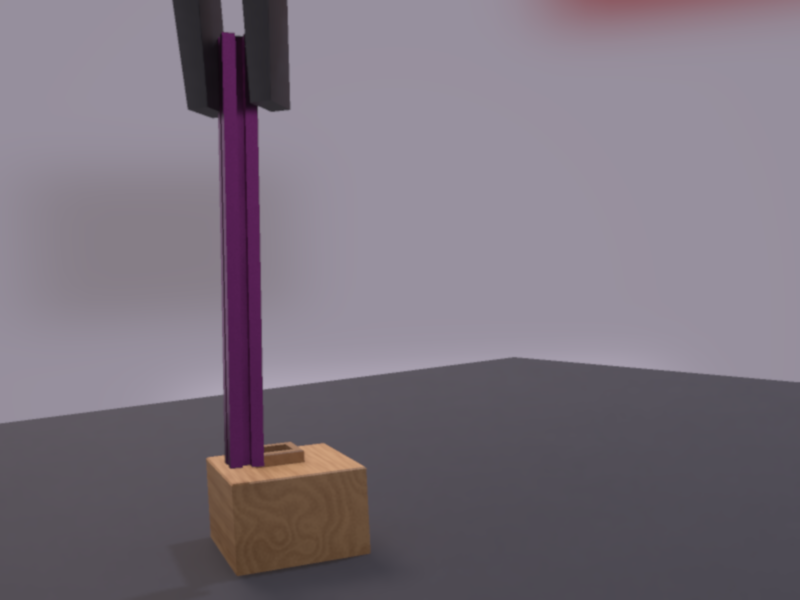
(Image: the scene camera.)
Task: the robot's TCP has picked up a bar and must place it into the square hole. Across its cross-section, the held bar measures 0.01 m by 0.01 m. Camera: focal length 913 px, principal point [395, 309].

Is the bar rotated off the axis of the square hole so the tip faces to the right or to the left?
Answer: Left

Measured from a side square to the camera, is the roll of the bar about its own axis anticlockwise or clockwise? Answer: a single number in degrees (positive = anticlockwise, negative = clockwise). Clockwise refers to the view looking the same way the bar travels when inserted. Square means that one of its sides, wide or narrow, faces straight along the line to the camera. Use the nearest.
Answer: 11

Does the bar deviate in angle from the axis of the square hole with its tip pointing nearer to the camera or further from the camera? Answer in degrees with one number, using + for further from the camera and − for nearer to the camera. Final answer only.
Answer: 0

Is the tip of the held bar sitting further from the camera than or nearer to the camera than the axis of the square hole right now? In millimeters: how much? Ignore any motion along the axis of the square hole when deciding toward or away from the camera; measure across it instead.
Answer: Nearer, 30.8 mm

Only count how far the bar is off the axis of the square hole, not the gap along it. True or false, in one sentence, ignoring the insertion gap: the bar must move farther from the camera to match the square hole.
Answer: True, it must move farther from the camera.

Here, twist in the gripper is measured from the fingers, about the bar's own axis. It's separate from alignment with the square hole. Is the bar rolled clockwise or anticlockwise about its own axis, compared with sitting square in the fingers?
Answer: Anticlockwise

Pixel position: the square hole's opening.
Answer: [274, 448]

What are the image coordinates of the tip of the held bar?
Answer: [244, 464]

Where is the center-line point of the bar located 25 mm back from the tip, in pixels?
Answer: [242, 381]

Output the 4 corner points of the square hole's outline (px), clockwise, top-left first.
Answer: [255, 447], [285, 444], [293, 449], [262, 453]

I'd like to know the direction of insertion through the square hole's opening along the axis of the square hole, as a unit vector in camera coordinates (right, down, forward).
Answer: [0.05, 1.00, 0.05]

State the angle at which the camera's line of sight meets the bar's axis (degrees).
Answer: 78°

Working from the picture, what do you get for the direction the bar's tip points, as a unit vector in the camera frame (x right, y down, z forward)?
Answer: [0.01, 1.00, 0.04]

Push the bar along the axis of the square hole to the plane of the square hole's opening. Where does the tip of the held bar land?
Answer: [244, 470]

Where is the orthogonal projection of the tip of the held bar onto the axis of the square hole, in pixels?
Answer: [273, 442]

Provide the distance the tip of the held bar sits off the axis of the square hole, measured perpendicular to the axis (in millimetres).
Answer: 32.2 mm
